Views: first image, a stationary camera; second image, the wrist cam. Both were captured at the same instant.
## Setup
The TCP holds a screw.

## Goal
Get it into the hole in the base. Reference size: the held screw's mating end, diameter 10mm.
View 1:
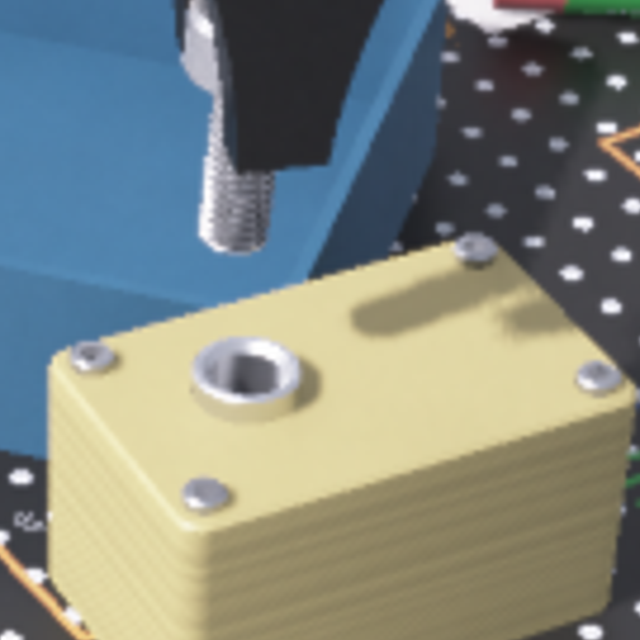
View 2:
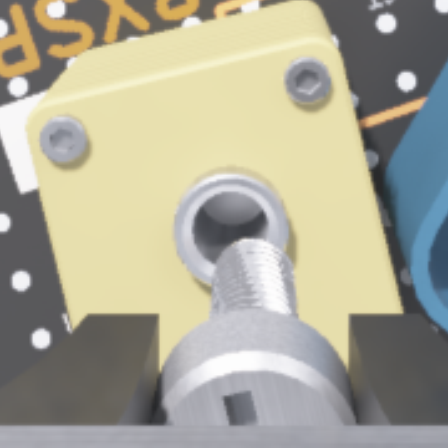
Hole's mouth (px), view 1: x=247, y=367
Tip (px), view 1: x=233, y=235
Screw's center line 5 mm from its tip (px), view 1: x=237, y=205
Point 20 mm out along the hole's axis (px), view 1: x=252, y=249
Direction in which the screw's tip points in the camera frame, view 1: [-0.12, 0.70, 0.71]
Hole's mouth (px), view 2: x=230, y=232
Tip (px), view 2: x=253, y=276
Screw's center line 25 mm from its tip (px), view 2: x=253, y=395
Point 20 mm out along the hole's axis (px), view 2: x=226, y=291
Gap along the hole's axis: 20.4 mm
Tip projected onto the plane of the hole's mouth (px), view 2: x=253, y=218
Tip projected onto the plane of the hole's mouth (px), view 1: x=228, y=355
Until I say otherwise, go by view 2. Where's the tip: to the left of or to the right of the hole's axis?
Right
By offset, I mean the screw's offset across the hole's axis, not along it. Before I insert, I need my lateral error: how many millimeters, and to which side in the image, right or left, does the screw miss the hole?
3.1 mm, right
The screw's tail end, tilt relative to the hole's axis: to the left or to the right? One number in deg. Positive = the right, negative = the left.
0
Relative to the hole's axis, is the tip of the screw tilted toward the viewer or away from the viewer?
Toward
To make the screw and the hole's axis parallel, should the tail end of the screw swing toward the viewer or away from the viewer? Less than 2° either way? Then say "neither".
Toward
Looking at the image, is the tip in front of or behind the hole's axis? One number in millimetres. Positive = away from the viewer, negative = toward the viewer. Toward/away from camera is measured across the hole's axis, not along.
-2.1
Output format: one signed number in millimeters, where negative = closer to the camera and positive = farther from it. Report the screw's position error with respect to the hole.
-2.1
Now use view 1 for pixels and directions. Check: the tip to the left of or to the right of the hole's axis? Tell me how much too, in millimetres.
Left, 2.8 mm
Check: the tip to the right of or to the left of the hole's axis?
Left
